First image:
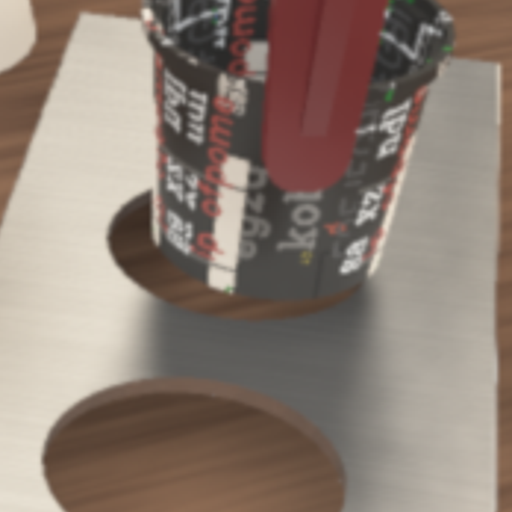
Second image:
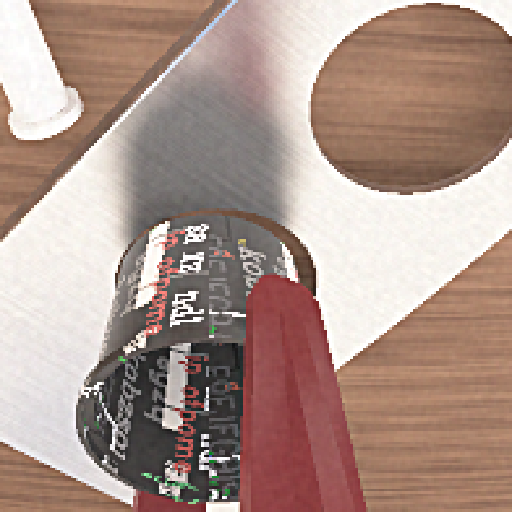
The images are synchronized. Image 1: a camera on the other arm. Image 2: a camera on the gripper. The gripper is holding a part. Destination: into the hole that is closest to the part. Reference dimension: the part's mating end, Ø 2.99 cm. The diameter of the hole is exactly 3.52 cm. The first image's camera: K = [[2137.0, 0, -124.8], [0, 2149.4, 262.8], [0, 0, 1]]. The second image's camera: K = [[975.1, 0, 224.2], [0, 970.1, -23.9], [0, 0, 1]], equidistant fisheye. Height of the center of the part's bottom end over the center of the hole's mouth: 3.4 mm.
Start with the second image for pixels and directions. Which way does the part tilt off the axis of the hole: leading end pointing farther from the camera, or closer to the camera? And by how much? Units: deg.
0°
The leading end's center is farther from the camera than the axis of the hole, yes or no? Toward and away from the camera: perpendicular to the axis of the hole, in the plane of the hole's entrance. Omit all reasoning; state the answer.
No
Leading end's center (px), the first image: (266, 236)
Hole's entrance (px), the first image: (237, 245)
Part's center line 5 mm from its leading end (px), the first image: (271, 203)
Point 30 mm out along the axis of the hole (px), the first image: (262, 45)
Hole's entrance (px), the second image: (216, 287)
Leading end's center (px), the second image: (208, 283)
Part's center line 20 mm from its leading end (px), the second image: (209, 368)
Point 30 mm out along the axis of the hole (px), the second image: (220, 417)
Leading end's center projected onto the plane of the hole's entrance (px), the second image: (208, 270)
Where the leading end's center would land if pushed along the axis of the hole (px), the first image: (263, 257)
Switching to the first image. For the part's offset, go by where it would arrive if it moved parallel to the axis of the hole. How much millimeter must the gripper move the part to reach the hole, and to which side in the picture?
3.6 mm to the left
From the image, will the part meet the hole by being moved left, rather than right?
Yes
